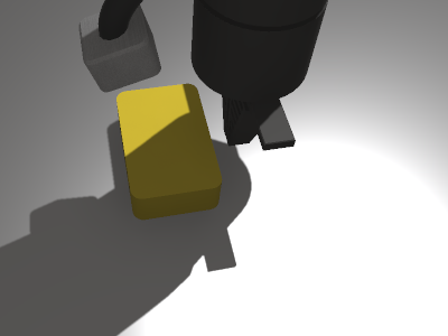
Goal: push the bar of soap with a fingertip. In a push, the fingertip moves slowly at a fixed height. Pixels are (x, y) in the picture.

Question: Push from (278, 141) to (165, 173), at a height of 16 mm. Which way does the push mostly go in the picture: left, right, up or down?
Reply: left

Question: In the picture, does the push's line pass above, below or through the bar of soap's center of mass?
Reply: Below it

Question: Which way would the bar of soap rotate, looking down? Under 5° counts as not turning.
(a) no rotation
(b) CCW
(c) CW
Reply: c
